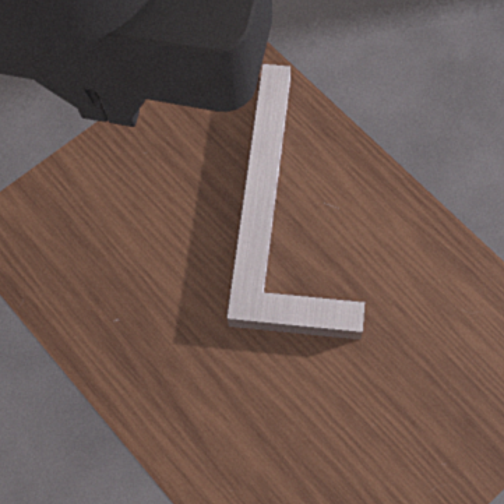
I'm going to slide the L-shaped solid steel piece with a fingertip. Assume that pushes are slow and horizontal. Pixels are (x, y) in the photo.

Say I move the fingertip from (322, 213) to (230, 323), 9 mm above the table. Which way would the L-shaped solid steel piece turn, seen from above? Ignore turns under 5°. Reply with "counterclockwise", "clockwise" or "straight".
clockwise
